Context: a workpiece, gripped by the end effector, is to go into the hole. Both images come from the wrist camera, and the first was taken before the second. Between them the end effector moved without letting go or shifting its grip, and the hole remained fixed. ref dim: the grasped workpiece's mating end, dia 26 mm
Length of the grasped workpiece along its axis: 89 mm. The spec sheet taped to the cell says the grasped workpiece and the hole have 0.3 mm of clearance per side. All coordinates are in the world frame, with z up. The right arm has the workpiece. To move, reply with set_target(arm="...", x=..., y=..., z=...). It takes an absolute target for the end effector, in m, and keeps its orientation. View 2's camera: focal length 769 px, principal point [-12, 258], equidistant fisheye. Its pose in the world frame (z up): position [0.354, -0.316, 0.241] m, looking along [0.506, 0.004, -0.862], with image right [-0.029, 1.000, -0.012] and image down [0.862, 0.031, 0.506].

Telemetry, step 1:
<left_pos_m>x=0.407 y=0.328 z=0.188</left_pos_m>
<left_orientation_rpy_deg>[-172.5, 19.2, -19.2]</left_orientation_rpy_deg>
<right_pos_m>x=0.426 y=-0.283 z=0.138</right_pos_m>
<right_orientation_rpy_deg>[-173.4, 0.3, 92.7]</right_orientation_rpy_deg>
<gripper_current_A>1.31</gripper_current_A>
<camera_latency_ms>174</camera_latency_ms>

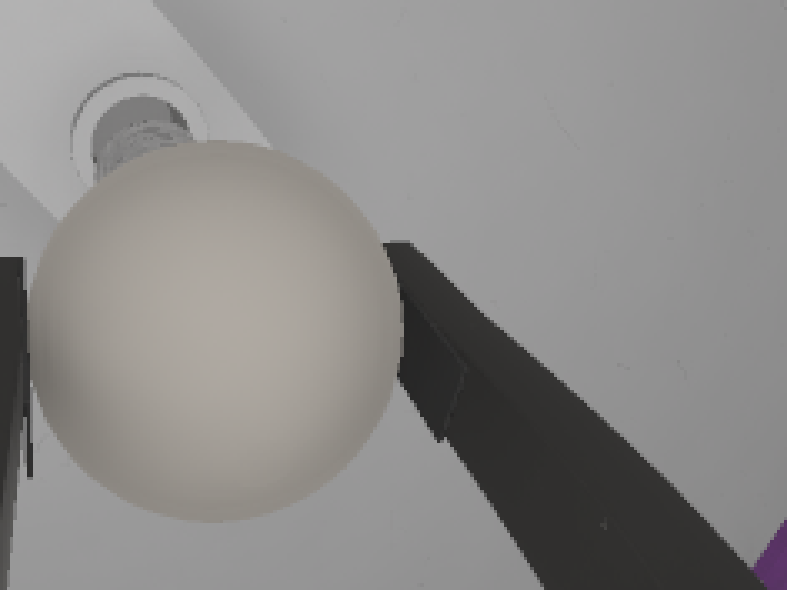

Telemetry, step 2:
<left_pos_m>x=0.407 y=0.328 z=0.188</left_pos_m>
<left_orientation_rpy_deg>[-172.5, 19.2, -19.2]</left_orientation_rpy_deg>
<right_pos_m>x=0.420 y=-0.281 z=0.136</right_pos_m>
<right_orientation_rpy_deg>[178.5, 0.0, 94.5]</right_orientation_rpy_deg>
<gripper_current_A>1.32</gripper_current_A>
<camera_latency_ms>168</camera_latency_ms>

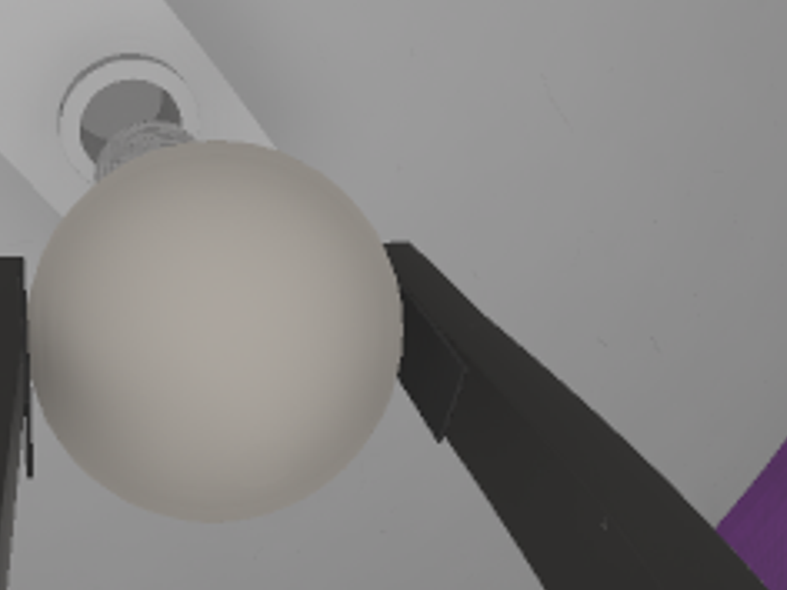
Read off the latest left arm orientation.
[-172.5, 19.2, -19.2]
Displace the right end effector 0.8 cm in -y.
set_target(arm="right", x=0.420, y=-0.289, z=0.136)
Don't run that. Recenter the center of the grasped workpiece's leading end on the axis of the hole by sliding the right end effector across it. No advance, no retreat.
set_target(arm="right", x=0.420, y=-0.281, z=0.136)
